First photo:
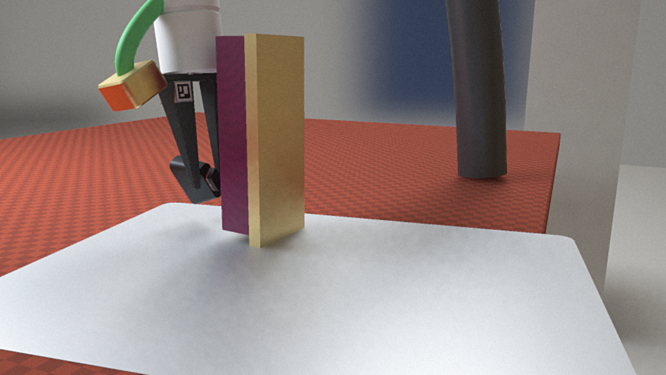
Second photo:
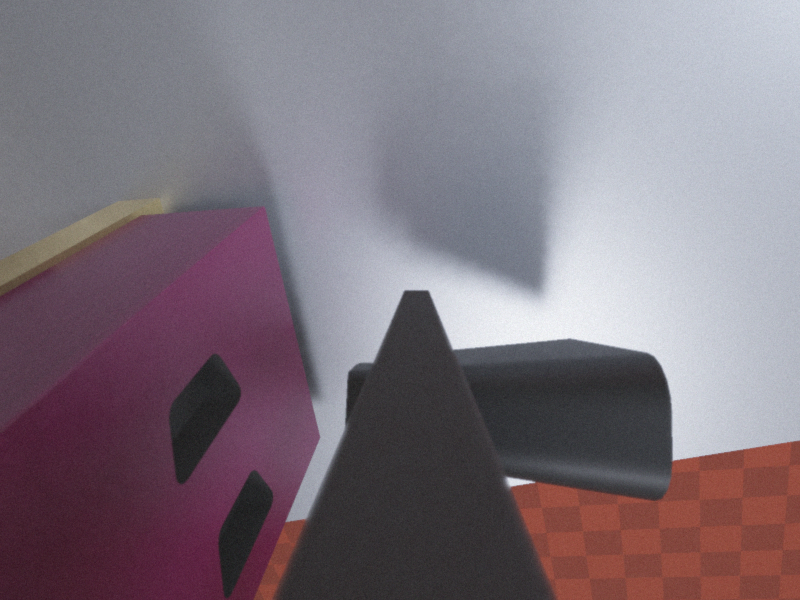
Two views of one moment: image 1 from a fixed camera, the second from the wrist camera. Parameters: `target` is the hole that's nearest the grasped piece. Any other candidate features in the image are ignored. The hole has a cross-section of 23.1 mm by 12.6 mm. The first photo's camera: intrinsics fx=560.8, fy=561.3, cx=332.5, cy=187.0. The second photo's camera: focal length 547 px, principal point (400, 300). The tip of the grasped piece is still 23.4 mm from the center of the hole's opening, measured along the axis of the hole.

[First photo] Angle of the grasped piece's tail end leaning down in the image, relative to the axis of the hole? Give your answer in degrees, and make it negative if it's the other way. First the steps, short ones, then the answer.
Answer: Tip at (217, 180)
30 mm back along its center line: (195, 180)
If it were straight, that would be at (192, 176)
The difference has a component of 2.9 px down in the image
At about 1.11 px/mm, that's 2.9 / 1.11 = 2.6 mm
Its tail end leans asin(2.6 / 30) = 5° that way, so its tip points up in the image
Answer: 5

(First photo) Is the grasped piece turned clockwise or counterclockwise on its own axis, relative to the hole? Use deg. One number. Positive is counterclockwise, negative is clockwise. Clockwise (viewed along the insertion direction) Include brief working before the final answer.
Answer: Across its tip, its midline runs from (212, 171) to (223, 189)
Matched to the hole, that would run from (216, 169) to (219, 191)
So it's rolled about 28° clockwise
Answer: -28

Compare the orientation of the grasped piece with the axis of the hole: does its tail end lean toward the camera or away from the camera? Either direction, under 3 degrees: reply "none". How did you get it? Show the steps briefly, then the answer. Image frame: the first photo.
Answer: Tip at (217, 180)
30 mm back along its center line: (195, 180)
If it were straight, that would be at (192, 176)
The difference has a component of 3.3 px away from the camera
At about 0.77 px/mm, that's 3.3 / 0.77 = 4.3 mm
Its tail end leans asin(4.3 / 30) = 8° that way, so its tip points toward the camera
Answer: Away

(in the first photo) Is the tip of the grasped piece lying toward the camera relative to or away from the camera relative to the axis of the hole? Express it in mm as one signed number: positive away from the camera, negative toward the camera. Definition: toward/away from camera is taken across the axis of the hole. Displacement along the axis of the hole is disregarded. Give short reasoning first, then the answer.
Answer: The first photo: tip at (217, 180), hole at (236, 178)
The second photo: tip at (352, 398), hole at (204, 408)
Let g be the gap along the axis, d the offset away from the first photo's camera, and s the offset downward in the first photo
s ≈ 4.7 mm
In the first photo it looks 15.9 mm out along the axis: 0.78 g - 0.62 d = 15.9
In the second photo it looks 23.1 mm out along the axis: 0.86 g + 0.41 d + 0.3 s = 23.1
Solving: g = 23.4 mm, d = 3.8 mm
Answer: 3.8

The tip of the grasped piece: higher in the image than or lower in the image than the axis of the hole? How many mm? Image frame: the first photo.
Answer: Lower, 4.7 mm

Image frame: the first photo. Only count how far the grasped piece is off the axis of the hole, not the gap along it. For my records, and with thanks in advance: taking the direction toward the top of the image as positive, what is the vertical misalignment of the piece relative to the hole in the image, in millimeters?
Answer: -4.7 mm
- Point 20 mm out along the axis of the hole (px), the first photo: (218, 175)
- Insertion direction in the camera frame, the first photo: [0.87, 0.12, -0.48]
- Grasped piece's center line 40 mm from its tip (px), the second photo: (595, 401)
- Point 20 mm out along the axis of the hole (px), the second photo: (321, 408)
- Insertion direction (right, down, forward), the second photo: [-0.98, 0.04, 0.19]
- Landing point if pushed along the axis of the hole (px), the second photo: (223, 399)
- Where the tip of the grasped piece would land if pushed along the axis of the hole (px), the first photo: (238, 183)
